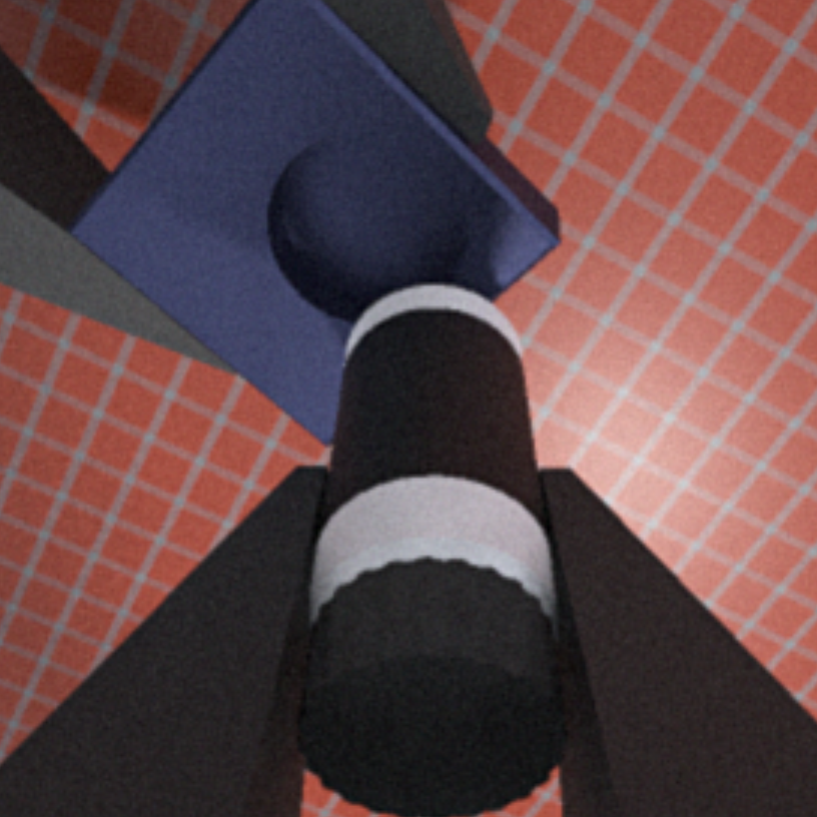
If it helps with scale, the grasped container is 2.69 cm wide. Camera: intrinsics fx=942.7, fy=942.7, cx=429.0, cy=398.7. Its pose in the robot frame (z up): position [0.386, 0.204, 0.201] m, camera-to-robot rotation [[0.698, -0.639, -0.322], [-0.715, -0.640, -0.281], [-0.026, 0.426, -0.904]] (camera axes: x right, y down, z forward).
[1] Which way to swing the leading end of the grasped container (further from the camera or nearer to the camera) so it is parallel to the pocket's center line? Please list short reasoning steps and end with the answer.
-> If it were straight, the grasped container would be seen about 28° from end-on
It's seen about 32° from end-on
Its back end leans 32 - 28 = 4° further from the camera, so its leading end points nearer to the camera
So: Further

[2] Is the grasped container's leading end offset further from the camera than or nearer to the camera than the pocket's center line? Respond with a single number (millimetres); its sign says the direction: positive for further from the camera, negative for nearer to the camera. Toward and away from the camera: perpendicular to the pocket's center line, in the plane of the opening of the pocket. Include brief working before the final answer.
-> Leading end at (433, 356), pocket at (366, 233)
Gap along the axis ≈ 4.7 mm
Pushed straight in, it lands at (436, 343)
Its miss has a component of 83.8 px further from the camera
Scale that way ≈ 5.92 px/mm
Offset = 83.8 / 5.92 = 14.2 mm
So: 14.2

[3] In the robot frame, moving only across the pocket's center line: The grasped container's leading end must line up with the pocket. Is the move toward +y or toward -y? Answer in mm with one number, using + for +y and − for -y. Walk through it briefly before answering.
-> Move to the right ≈ -15.2 mm, along [0.46, -0.89, 0.04]
Move further from the camera ≈ -14.2 mm, along [-0.88, -0.46, -0.10]
y: -15.2 × -0.89 + -14.2 × -0.46 = 20.1 mm
So: 20.1

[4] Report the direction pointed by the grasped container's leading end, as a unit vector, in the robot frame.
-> [0.10, 0.13, -0.99]

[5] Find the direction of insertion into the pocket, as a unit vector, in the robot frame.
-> [0.11, 0.01, -0.99]

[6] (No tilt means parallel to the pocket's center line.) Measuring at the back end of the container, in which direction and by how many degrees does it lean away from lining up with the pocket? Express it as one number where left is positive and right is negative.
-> -6°

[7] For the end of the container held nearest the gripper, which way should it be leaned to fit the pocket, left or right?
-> left

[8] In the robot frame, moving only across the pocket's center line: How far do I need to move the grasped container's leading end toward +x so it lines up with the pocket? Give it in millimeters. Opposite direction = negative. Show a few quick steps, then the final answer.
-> Move to the right ≈ -15.2 mm, along [0.46, -0.89, 0.04]
Move further from the camera ≈ -14.2 mm, along [-0.88, -0.46, -0.10]
x: -15.2 × 0.46 + -14.2 × -0.88 = 5.5 mm
So: 5.5

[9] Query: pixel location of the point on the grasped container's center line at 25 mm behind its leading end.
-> (433, 456)

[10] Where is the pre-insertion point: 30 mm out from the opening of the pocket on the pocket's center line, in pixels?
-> (329, 318)

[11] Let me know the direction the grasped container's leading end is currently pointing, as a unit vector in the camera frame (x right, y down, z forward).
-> [0.01, -0.57, 0.82]

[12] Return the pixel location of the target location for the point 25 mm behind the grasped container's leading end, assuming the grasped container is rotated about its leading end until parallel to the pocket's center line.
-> (416, 444)
